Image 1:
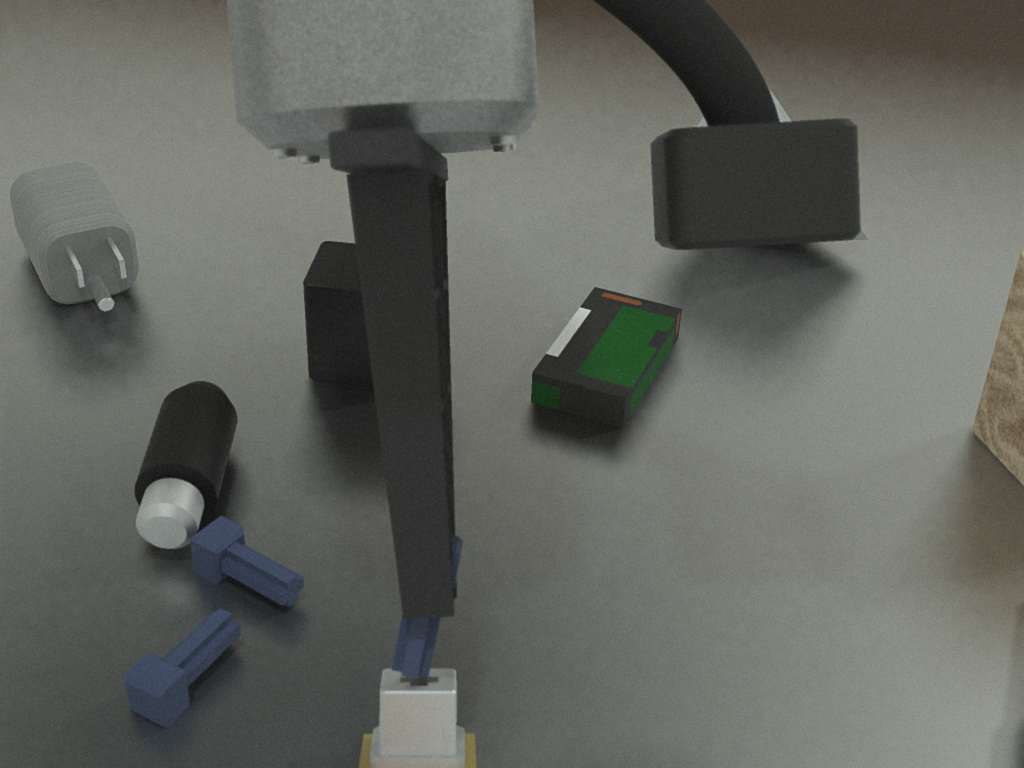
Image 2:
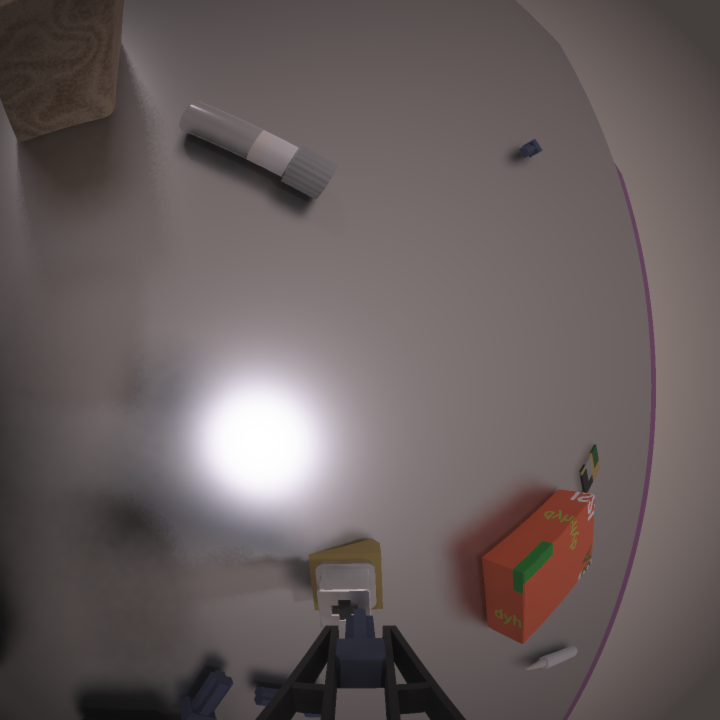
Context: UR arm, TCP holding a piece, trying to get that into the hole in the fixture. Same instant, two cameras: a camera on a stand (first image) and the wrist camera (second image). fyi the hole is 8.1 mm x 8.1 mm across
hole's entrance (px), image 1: (418, 679)
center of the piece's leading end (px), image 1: (410, 671)
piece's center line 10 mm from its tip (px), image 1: (419, 625)
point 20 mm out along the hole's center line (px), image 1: (419, 587)
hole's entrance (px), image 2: (344, 610)
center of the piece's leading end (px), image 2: (359, 620)
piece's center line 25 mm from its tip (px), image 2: (360, 664)
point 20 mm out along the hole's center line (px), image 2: (342, 652)
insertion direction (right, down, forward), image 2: [0.00, 0.07, 1.00]
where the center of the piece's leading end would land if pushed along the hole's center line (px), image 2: (359, 614)
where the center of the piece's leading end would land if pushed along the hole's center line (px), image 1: (410, 686)
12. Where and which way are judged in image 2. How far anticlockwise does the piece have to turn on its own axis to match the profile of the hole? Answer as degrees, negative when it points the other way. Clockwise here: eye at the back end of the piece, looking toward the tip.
3
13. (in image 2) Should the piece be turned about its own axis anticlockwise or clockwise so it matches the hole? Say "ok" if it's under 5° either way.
ok
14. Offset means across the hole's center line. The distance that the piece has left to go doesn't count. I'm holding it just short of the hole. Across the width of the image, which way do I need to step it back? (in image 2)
To the left.
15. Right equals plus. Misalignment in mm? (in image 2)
4.5 mm
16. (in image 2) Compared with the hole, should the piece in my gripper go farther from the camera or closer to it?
It should go closer to the camera.
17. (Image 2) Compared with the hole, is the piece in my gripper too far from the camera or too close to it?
It's too far from the camera.
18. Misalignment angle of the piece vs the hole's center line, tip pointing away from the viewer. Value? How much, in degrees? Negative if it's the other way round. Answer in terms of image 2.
11
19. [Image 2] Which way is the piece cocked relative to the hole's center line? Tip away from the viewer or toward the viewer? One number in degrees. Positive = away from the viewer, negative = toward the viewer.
11
